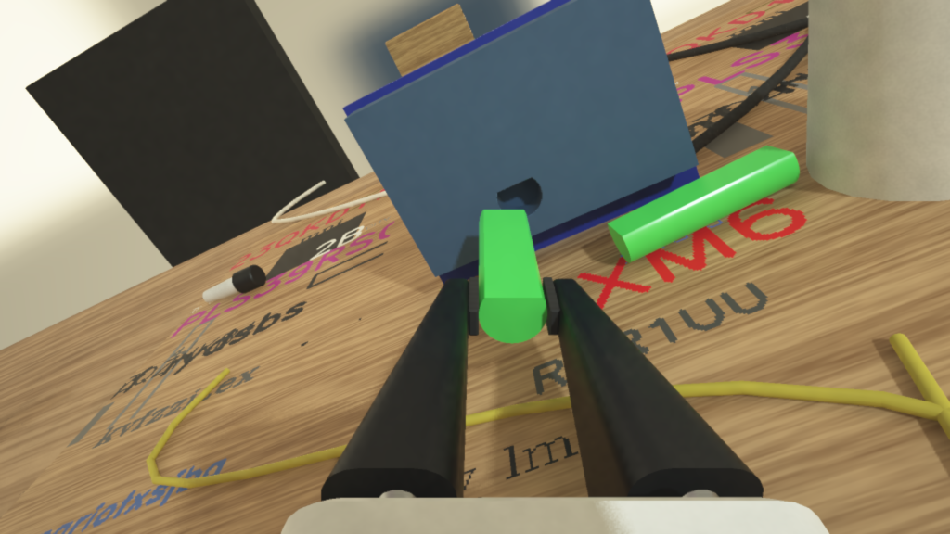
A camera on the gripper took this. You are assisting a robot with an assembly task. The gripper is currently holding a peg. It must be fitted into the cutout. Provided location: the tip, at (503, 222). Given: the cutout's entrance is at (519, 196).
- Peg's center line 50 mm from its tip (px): (510, 294)
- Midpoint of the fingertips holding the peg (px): (510, 288)
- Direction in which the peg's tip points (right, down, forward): [0.00, -0.45, 0.89]
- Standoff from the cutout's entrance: 19 mm
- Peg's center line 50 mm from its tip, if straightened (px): (510, 294)
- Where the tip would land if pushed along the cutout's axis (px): (501, 203)
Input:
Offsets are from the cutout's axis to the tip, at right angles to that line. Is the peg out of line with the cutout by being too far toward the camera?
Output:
No
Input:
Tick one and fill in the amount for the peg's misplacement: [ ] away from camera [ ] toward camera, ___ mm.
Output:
Away from camera, 2 mm
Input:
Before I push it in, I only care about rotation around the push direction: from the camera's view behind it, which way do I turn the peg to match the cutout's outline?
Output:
Counterclockwise
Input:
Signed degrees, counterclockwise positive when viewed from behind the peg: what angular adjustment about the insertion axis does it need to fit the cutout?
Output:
+25
